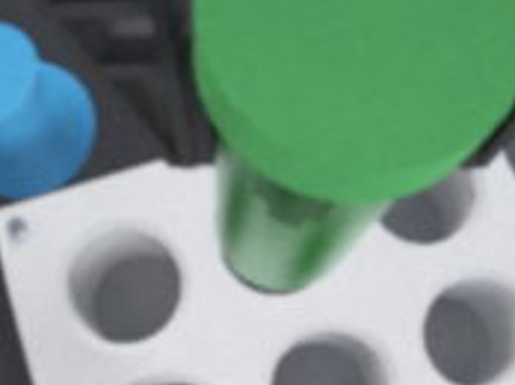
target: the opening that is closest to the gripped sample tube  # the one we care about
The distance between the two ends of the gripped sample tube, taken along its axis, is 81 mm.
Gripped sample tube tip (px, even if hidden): (282, 223)
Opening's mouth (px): (276, 236)
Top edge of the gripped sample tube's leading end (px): (283, 163)
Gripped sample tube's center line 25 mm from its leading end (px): (298, 184)
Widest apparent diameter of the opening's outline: 119 px
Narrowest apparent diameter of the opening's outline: 115 px
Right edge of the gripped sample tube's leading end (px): (344, 225)
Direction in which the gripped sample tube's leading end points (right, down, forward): [-0.15, 0.36, 0.92]

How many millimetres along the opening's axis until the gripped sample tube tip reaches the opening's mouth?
Unclear from nearly end-on: roughly 31 to 50 mm. A look from the side would help.
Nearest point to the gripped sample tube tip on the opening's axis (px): (284, 197)
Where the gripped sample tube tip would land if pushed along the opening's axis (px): (275, 257)

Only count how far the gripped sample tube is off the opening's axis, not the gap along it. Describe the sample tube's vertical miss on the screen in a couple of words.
Too far down

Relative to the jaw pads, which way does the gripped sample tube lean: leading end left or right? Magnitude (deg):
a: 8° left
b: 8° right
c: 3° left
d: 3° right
a

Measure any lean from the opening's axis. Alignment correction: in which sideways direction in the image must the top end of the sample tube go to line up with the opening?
Left

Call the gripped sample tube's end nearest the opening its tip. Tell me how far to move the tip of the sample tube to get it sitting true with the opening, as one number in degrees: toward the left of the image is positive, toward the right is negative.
-2°

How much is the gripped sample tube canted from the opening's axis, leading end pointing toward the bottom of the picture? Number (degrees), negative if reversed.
1
